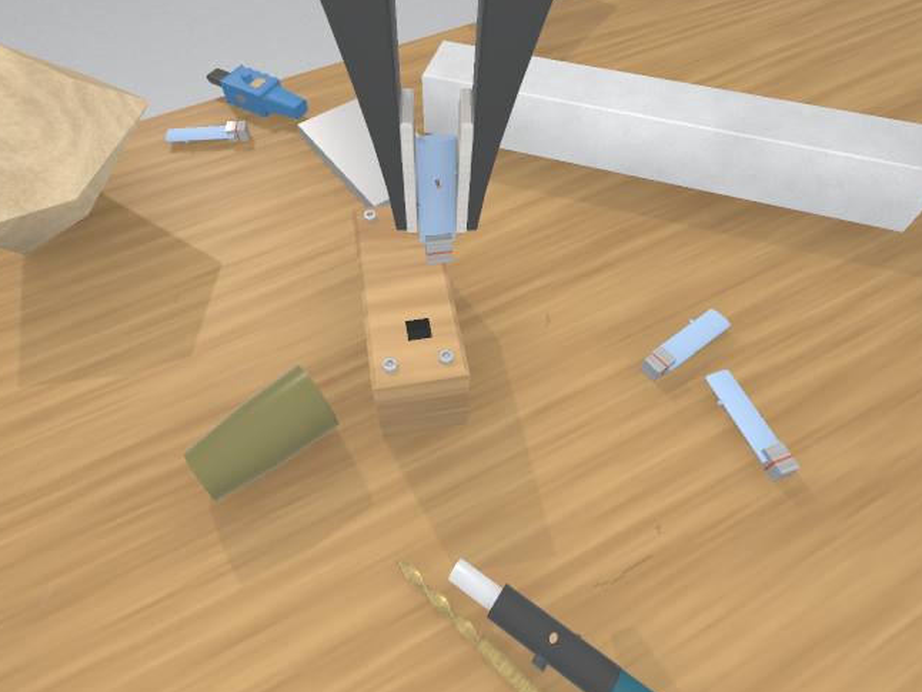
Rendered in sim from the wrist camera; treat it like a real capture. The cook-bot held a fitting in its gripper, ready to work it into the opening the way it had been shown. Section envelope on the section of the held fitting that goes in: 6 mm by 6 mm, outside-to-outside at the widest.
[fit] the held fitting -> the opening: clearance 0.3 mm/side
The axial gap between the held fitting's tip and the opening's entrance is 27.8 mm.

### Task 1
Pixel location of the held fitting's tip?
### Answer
(438, 253)
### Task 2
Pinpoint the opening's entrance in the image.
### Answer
(418, 329)
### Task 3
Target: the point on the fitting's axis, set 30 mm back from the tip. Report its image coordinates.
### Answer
(435, 155)
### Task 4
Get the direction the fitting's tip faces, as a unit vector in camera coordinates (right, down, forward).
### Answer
[0.02, 0.58, 0.81]
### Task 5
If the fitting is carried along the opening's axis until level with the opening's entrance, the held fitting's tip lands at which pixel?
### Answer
(439, 318)
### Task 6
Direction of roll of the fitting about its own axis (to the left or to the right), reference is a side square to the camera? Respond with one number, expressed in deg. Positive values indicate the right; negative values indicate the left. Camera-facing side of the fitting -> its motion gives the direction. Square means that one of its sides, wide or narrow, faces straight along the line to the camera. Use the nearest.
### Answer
7
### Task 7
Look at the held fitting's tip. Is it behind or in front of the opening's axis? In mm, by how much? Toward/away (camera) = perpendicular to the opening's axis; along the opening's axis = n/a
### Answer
behind, 3.1 mm
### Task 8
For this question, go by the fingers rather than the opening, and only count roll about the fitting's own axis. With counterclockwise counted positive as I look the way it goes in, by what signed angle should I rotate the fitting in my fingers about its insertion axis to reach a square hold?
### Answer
-8°
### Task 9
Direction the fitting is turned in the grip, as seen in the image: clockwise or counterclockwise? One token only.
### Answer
counterclockwise
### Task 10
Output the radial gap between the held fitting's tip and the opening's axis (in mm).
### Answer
6.7 mm
